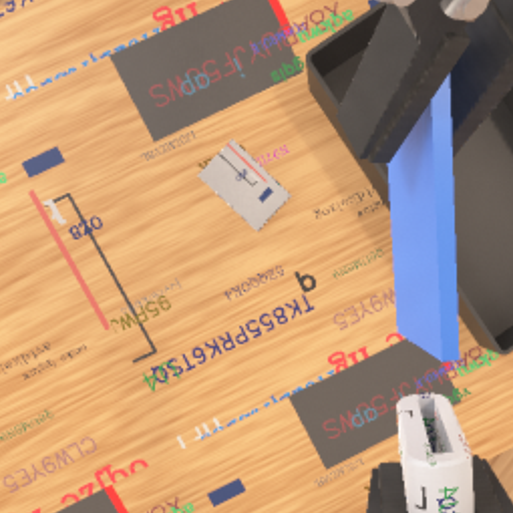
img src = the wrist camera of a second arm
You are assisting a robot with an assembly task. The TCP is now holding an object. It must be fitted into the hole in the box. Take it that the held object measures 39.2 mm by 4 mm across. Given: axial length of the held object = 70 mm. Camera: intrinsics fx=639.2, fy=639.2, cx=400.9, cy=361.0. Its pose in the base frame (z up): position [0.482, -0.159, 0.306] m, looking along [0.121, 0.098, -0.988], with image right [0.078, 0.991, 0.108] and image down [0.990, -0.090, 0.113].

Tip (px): (424, 344)
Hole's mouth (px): (433, 422)
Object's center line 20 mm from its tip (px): (420, 262)
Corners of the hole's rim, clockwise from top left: (417, 398), (433, 397), (453, 452), (432, 454)
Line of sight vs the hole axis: 71 degrees
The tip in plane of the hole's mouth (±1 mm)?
No
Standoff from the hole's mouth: 17 mm
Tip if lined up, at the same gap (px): (429, 351)
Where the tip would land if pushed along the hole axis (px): (428, 412)
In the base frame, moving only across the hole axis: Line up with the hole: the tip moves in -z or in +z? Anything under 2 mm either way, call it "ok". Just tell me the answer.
+z
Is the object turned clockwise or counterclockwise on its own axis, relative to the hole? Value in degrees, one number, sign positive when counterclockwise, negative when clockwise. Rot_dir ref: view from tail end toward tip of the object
11
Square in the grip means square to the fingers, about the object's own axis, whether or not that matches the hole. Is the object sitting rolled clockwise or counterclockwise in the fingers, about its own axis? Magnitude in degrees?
Clockwise, 25 degrees
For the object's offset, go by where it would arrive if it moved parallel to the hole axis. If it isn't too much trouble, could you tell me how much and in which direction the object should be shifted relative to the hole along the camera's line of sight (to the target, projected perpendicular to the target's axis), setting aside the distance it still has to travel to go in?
8 mm toward the camera
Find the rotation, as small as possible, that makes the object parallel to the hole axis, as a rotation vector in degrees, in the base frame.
[0, 0, 1]
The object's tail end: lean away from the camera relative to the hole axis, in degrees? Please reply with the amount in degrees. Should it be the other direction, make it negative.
1
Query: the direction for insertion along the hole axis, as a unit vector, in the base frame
[0.99, 0.00, -0.12]
